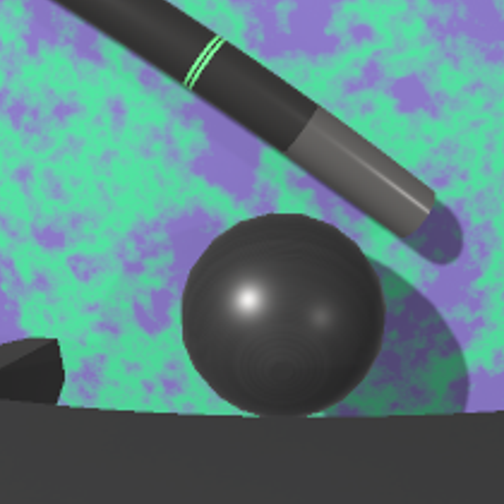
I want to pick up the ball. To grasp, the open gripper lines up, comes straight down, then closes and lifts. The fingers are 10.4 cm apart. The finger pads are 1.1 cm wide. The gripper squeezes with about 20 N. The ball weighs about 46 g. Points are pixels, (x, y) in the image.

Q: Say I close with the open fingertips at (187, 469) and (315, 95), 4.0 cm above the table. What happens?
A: It slips out of the fingers as they lift.
